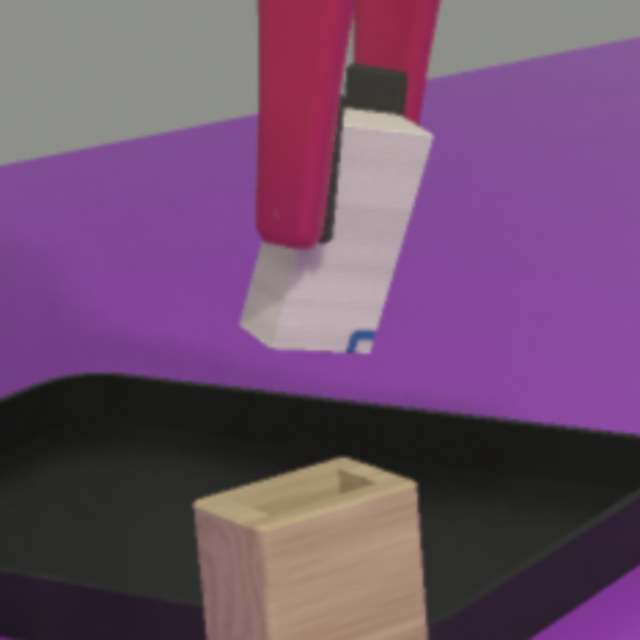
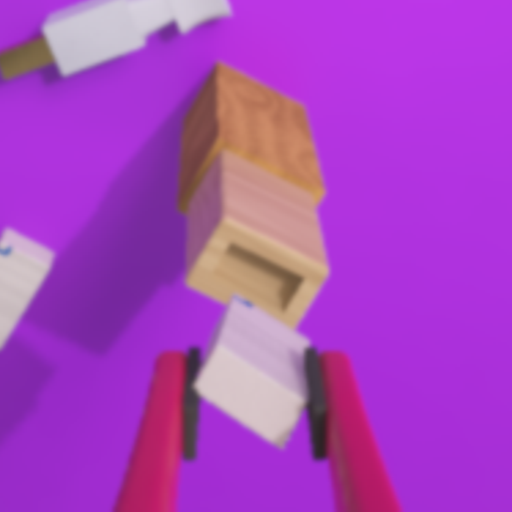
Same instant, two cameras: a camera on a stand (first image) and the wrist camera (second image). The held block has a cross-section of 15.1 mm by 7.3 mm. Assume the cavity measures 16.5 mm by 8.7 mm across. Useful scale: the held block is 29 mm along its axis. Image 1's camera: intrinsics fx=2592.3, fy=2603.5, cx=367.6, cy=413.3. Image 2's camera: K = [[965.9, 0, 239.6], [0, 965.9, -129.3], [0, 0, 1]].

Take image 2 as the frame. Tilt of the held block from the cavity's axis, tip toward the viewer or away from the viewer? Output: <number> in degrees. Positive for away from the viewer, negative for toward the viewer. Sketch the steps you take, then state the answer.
Tip at (261, 335)
20 mm back along its center line: (253, 375)
If it were straight, that would be at (268, 419)
The difference has a component of 39.3 px toward the viewer
At about 5.87 px/mm, that's 39.3 / 5.87 = 6.7 mm
Its back end leans asin(6.7 / 20) = 20° that way, so its tip points away from the viewer
So: 20

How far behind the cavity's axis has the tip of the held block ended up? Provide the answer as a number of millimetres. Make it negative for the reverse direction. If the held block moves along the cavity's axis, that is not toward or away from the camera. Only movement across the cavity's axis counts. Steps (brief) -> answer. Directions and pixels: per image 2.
Image 2: tip at (261, 335), cavity at (257, 278)
Image 1: tip at (304, 340), cavity at (304, 491)
Let g be the gap along the axis, d the offset away from image 2's camera, and s the offset to the right in image 2
s ≈ -0.1 mm
In image 2 it looks 9.1 mm out along the axis: 0.54 g + 0.84 d = 9.1
In image 1 it looks 18.4 mm out along the axis: 0.95 g + 0.12 d - 0.29 s = 18.4
Solving: g = 19.6 mm, d = -1.7 mm
So: -1.7

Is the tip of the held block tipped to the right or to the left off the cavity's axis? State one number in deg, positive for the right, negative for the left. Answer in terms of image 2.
5

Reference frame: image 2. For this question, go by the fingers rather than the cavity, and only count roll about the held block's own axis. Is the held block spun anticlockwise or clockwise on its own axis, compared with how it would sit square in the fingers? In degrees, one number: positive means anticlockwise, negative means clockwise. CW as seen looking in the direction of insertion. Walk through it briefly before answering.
Across its tip, its midline runs from (223, 311) to (299, 360)
Square in the fingers, that would run from (217, 334) to (304, 336)
So it's rolled about 30° clockwise
So: -30
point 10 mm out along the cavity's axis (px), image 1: (298, 414)
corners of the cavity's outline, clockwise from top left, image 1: (230, 500), (337, 468), (378, 482), (270, 515)
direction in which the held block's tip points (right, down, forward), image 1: [-0.27, 0.91, 0.31]
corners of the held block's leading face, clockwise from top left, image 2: (234, 292), (309, 340), (288, 379), (213, 330)
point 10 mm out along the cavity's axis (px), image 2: (259, 310)
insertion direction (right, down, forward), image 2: [-0.03, -0.17, 0.99]
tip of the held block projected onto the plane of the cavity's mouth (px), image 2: (256, 270)
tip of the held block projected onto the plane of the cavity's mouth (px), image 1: (317, 491)

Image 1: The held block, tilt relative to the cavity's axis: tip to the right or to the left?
left

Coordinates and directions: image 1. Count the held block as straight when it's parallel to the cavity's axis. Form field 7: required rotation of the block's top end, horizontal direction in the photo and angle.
Left, 20°
